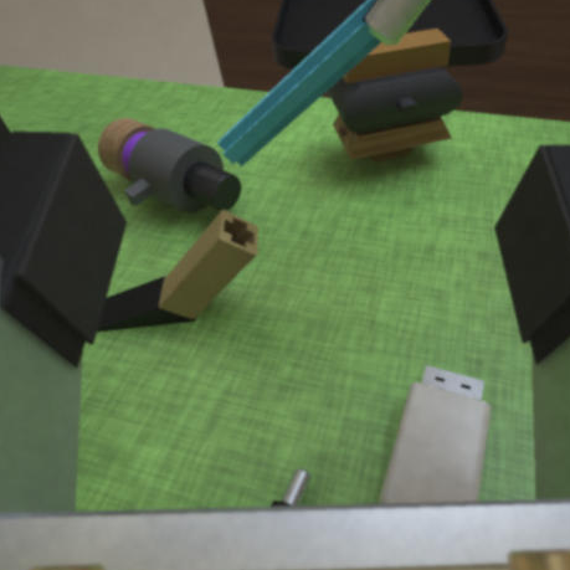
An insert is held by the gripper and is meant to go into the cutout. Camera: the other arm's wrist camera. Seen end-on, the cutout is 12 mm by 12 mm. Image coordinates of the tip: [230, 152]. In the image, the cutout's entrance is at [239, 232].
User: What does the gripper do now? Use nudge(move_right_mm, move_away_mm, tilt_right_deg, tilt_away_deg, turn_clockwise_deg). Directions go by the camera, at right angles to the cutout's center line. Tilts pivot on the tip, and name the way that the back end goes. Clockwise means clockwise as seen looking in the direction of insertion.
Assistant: nudge(19.0, -6.7, -8, -7, -11)
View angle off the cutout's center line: 52°
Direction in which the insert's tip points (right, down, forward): [-0.76, 0.54, 0.37]
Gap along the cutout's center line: 0.019 m
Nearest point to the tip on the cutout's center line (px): [269, 199]
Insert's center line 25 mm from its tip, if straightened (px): [273, 97]
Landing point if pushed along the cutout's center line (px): [203, 188]
